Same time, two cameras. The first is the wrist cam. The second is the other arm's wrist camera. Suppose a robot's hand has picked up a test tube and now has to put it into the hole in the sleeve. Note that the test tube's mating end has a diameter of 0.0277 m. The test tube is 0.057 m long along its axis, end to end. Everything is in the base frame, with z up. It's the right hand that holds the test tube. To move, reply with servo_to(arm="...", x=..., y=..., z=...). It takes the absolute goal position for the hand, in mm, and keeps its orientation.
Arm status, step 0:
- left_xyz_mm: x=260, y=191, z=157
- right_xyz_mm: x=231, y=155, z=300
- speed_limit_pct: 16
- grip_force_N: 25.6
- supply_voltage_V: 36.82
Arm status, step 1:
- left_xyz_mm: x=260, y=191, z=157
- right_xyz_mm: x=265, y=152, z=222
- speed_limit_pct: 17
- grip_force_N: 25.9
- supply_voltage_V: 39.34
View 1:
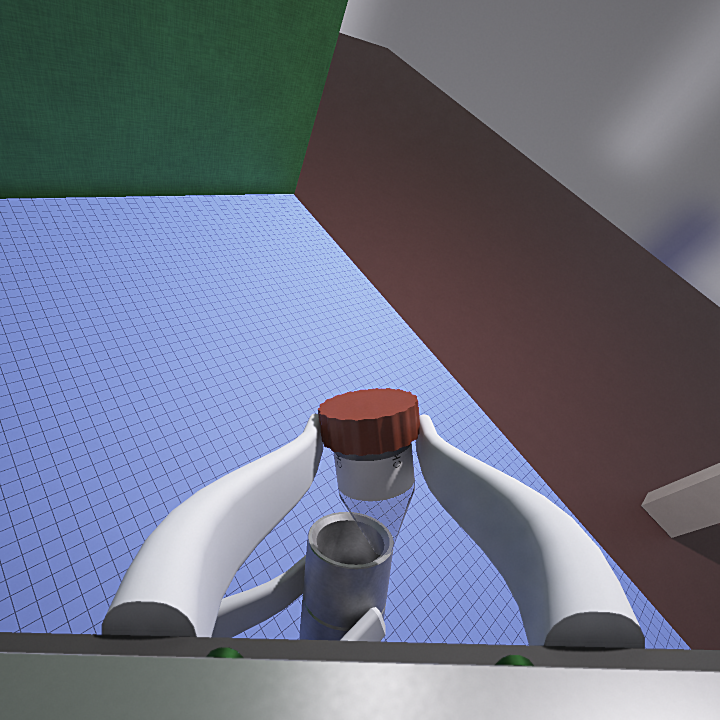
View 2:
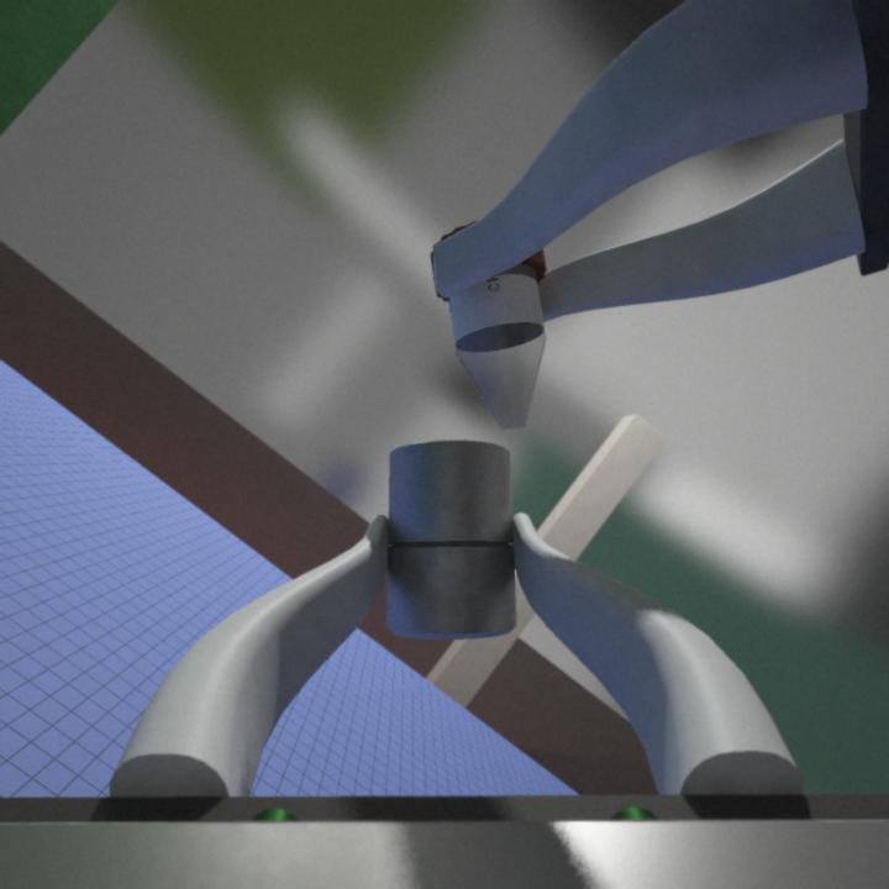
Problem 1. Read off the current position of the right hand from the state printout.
x=265, y=152, z=222
